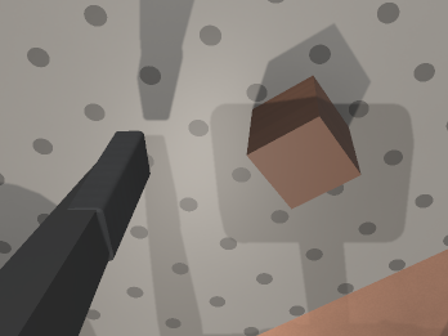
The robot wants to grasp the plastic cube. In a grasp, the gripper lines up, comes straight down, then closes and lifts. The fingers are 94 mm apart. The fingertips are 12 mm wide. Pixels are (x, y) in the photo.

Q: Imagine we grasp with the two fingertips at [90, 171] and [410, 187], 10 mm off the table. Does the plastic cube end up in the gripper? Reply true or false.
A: false
